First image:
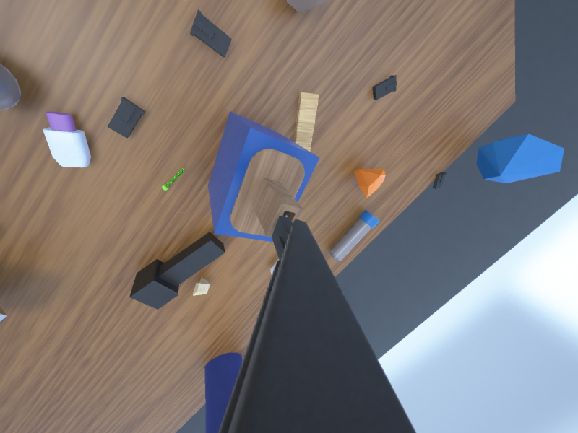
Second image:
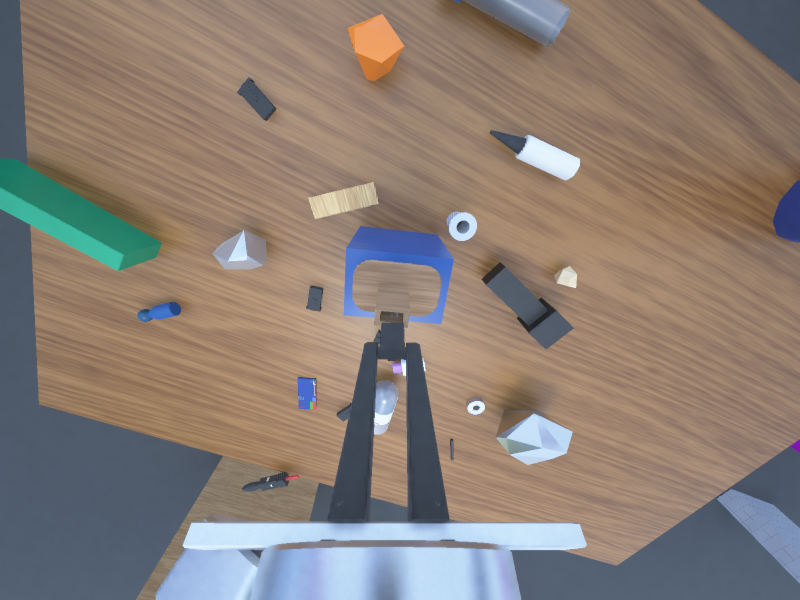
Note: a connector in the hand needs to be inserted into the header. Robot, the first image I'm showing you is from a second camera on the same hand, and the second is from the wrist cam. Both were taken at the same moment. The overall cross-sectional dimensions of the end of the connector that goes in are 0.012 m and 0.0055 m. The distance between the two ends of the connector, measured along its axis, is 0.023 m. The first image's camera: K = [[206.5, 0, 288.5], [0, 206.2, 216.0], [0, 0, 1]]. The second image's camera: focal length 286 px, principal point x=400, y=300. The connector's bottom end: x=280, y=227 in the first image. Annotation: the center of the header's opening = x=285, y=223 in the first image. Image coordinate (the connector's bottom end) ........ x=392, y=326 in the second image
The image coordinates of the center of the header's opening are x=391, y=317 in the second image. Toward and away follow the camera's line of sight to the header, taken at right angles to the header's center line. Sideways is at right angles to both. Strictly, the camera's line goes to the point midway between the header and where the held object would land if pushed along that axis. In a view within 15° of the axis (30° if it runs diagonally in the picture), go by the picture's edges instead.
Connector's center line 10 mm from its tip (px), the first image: x=286, y=240
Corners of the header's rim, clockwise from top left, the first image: x=284, y=210, x=296, y=213, x=285, y=234, x=274, y=232
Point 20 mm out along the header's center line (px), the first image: x=302, y=249
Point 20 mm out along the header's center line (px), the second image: x=391, y=336
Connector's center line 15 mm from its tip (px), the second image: x=392, y=344
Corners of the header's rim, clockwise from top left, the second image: x=380, y=310, x=404, y=313, x=402, y=323, x=379, y=321
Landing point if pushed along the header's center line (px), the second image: x=392, y=323
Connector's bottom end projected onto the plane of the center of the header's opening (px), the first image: x=278, y=223
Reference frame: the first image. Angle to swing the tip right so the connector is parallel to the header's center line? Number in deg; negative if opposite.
-4
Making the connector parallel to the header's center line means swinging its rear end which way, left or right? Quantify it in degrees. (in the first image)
Right, 4 degrees
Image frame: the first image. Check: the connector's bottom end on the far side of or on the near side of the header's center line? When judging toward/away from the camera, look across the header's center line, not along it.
Near side
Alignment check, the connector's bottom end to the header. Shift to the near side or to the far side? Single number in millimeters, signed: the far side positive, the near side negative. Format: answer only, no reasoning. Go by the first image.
2.2
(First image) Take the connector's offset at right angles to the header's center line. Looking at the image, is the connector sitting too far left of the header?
Yes
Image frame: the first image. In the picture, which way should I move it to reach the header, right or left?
right
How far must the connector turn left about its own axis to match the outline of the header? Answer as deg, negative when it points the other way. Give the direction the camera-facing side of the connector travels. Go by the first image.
-5
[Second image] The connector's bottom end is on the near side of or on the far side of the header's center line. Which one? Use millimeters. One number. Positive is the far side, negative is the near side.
3.6
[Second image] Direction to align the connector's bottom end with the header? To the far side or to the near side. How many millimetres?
Near side, 3.6 mm
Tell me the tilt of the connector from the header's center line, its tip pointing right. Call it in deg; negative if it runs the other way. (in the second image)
0
